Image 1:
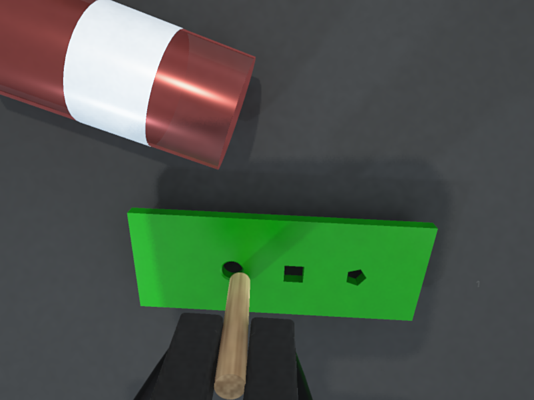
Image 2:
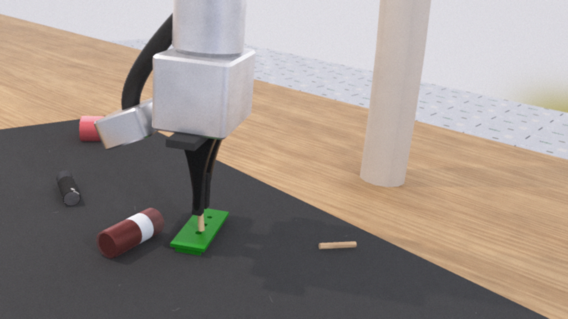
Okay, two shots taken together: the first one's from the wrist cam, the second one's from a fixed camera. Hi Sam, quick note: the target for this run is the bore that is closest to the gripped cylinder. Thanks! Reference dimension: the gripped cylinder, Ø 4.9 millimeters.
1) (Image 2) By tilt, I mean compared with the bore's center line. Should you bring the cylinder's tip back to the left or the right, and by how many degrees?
The left, 7°

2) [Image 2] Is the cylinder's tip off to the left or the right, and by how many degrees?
The right, 7°

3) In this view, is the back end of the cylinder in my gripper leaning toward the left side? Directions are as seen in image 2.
Yes

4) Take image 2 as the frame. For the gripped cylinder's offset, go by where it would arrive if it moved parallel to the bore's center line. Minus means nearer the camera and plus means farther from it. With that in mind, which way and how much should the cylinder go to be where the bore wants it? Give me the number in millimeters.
-1 mm

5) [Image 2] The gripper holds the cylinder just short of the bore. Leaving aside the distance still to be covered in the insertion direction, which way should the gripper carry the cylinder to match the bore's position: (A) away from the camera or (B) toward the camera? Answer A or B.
B

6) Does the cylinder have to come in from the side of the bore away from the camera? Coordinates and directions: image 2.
Yes

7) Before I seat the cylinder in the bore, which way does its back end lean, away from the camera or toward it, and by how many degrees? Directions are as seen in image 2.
Away from the camera, by 5 degrees.

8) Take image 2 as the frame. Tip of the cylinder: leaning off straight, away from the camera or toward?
Toward

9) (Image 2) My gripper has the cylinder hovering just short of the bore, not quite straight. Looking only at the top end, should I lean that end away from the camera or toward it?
Toward the camera.

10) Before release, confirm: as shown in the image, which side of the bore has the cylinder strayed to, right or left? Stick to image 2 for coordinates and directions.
Right
